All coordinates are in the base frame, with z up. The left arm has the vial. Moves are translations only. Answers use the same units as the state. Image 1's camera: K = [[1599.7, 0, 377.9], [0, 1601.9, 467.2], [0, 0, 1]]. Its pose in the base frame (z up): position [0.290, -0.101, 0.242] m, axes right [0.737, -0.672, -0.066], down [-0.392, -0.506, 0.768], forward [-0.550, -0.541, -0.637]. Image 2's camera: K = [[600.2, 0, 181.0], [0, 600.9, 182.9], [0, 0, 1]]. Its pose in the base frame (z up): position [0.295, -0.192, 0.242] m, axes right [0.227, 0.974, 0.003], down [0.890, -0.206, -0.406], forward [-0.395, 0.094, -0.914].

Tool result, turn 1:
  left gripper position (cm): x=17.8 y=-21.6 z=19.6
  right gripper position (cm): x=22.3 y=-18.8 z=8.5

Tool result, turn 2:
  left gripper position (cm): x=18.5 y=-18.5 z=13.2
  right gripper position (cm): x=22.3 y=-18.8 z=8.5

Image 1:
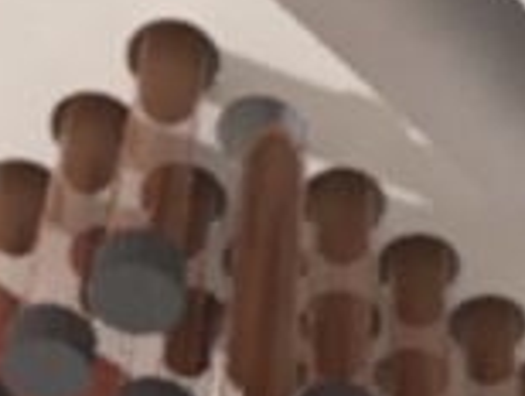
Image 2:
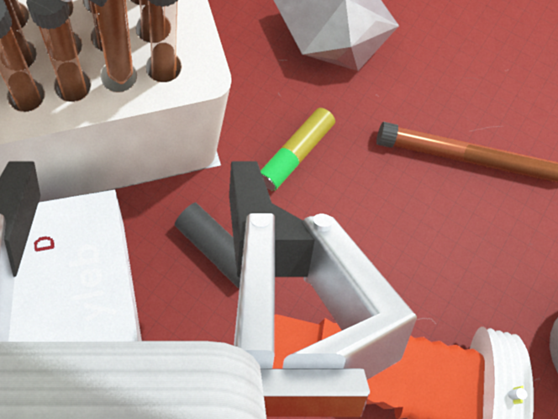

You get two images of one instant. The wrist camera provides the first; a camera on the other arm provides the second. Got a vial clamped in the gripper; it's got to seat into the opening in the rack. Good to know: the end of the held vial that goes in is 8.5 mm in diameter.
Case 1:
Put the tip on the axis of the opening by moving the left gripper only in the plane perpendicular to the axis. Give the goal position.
x=18.1 y=-18.6 z=13.2

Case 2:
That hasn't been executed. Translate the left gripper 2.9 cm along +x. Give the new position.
x=21.4 y=-18.5 z=13.2
